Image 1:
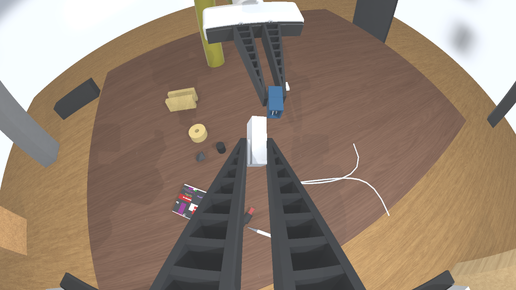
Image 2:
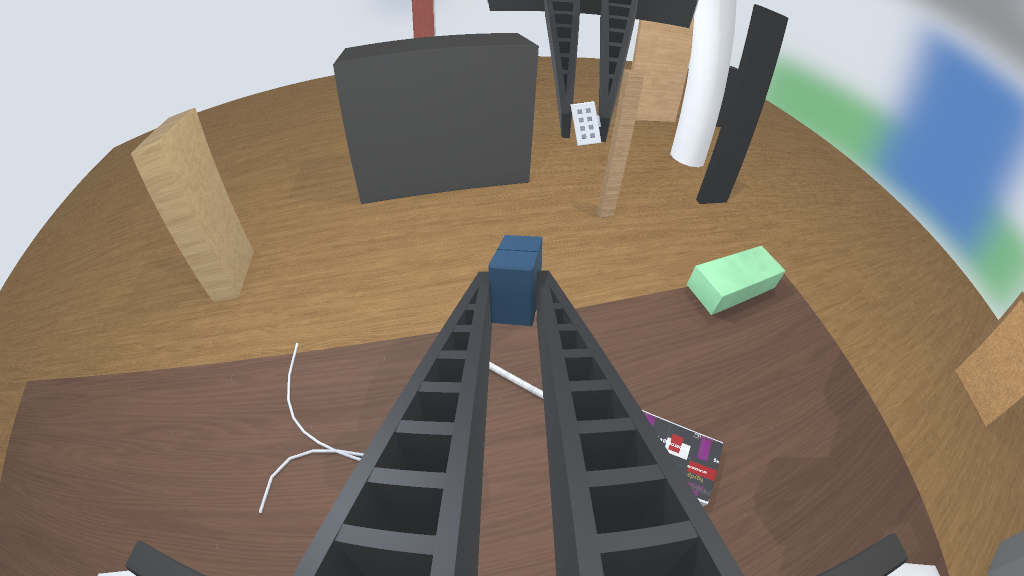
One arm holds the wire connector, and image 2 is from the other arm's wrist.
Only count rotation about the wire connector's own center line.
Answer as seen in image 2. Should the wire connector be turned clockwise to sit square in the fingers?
Yes
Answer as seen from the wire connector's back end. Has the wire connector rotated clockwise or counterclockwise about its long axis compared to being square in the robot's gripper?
Clockwise
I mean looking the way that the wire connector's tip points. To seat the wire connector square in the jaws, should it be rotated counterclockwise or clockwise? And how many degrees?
13.8 deg counterclockwise
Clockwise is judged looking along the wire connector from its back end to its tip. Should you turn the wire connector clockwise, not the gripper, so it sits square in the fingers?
No
